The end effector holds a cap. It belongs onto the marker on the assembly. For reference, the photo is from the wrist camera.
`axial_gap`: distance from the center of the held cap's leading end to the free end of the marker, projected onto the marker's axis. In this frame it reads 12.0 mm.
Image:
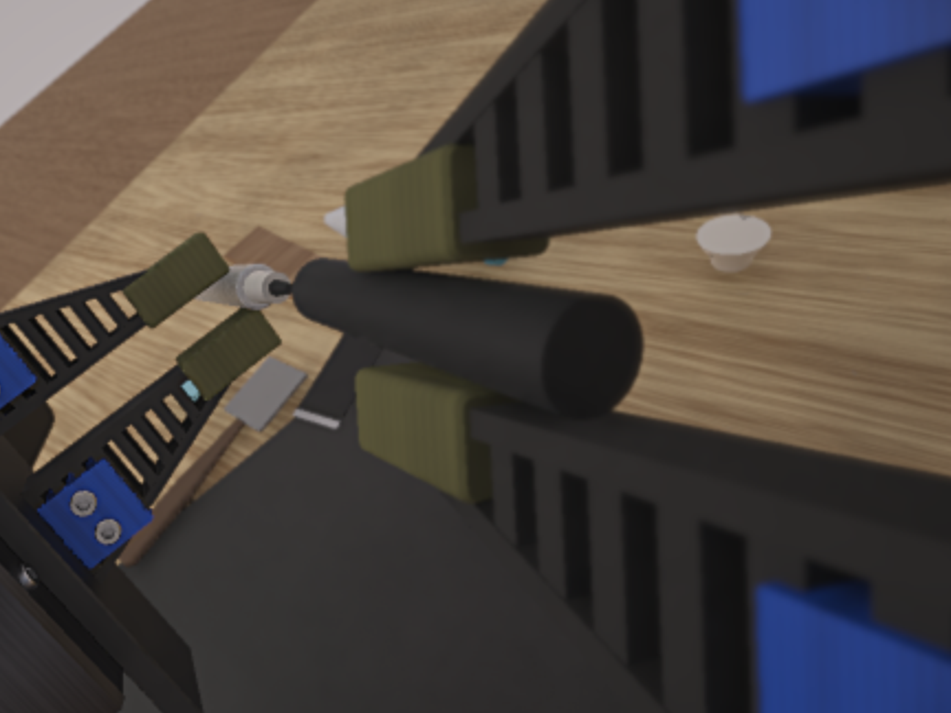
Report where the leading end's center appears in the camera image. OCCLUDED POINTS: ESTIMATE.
[321, 290]
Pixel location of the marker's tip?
[290, 288]
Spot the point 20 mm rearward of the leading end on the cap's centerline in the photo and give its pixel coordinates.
[393, 308]
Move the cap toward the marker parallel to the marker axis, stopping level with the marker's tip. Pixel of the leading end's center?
[292, 288]
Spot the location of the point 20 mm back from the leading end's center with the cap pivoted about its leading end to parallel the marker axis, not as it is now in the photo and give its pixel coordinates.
[389, 293]
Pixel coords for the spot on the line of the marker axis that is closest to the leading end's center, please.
[318, 289]
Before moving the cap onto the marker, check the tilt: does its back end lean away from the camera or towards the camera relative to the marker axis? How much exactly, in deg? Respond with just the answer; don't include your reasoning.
2 degrees away
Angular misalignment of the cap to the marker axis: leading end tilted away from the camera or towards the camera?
Towards
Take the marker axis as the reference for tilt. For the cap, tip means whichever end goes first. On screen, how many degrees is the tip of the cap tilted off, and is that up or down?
5°, up
